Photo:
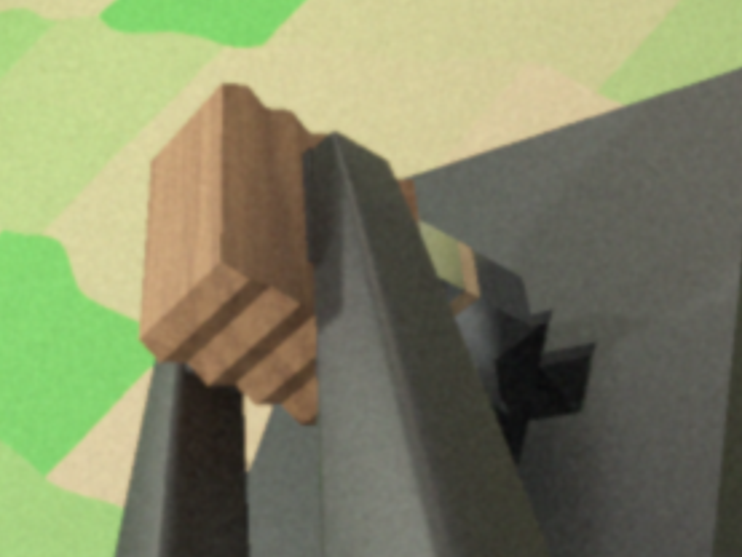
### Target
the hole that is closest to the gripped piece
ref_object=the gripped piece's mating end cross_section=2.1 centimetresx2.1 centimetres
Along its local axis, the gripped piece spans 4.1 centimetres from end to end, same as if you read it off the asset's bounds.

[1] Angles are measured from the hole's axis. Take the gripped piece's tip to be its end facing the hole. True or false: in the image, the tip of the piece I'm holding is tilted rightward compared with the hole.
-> True
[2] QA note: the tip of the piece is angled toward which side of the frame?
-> Right
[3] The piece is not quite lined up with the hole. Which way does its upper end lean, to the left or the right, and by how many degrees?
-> To the left, 18°
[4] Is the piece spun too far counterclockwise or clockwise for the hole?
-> Counterclockwise
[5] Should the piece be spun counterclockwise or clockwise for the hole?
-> Clockwise
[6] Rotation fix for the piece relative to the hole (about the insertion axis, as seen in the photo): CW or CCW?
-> CW
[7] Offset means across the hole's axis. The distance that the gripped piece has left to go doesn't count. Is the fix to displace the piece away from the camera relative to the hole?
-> No
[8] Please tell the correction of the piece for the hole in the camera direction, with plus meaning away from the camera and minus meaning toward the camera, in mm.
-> -2.2 mm
